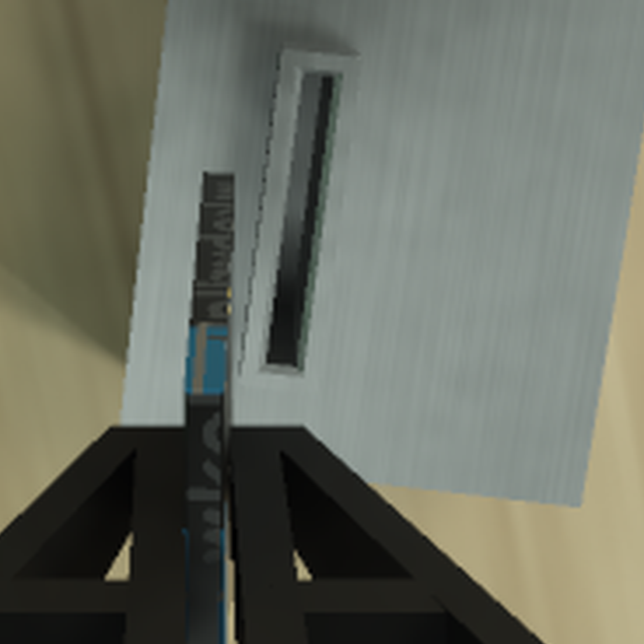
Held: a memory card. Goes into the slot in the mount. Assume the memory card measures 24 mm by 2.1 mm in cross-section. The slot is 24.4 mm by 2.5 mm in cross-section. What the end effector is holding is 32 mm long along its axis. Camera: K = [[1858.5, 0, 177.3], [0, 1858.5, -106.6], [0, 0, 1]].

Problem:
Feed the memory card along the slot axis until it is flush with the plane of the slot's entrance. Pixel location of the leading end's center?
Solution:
(221, 236)

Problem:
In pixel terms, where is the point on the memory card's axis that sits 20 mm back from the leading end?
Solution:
(209, 484)

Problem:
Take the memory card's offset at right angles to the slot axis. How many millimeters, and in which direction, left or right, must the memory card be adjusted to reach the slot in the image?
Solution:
6.2 mm, right

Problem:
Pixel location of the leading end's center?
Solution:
(217, 336)

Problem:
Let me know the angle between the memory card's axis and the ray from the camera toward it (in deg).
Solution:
25

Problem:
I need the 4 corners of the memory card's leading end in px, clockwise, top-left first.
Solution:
(203, 171), (234, 171), (232, 494), (202, 494)

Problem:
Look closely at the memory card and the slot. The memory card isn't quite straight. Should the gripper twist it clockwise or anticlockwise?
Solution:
clockwise

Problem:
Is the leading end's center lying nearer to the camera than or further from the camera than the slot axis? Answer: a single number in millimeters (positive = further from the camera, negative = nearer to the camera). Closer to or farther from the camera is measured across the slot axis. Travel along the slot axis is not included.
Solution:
+0.9

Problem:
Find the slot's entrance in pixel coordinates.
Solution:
(299, 224)

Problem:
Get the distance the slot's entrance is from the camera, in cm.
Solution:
14.9 cm
